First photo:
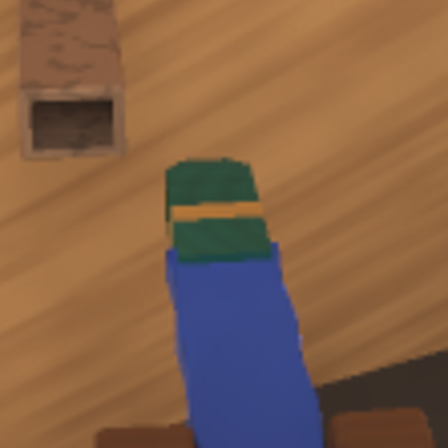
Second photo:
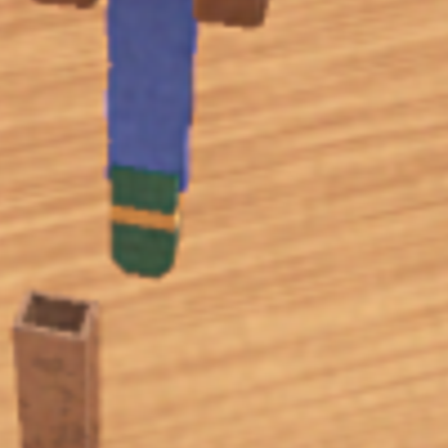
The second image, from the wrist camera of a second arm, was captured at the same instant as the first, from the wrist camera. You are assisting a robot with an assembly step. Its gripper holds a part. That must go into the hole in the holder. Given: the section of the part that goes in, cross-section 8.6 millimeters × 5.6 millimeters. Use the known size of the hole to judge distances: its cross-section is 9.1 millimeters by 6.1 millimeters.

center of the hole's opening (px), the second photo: (55, 313)
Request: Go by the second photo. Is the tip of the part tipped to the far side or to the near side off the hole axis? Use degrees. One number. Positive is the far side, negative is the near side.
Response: 0
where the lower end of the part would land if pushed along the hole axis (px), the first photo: (193, 116)
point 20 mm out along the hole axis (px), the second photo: (51, 218)
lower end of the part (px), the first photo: (204, 172)
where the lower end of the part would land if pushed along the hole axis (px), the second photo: (143, 328)
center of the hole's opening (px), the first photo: (72, 124)
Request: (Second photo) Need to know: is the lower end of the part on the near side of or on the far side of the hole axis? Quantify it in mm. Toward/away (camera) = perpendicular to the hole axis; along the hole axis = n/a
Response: 2.9 mm to the near side
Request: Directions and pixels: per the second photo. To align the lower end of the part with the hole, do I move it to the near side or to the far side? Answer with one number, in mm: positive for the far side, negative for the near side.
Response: 2.9
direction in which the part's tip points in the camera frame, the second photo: [0.06, 0.71, 0.70]
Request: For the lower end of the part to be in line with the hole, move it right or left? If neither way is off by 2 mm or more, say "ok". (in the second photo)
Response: left
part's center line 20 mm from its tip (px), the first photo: (224, 275)
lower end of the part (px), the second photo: (144, 269)
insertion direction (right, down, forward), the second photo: [0.06, 0.71, 0.70]
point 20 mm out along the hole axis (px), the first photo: (77, 217)
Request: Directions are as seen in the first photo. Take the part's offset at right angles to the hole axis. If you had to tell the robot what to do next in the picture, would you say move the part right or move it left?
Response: I'd say move it left.
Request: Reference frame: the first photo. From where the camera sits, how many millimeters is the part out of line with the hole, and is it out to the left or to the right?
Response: 13.2 mm, to the right
